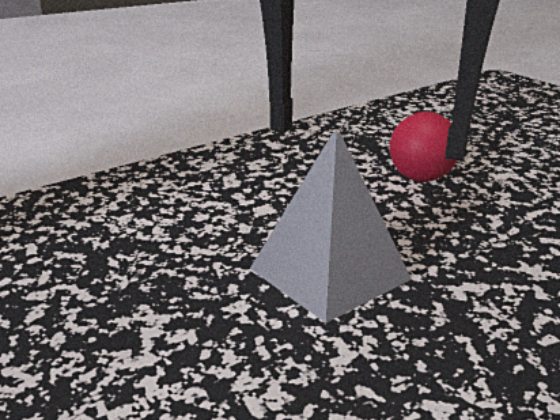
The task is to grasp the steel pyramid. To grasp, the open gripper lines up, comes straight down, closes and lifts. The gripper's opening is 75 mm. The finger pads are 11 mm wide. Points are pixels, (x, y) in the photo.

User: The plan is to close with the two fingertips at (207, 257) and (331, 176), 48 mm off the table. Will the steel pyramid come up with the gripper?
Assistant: No.
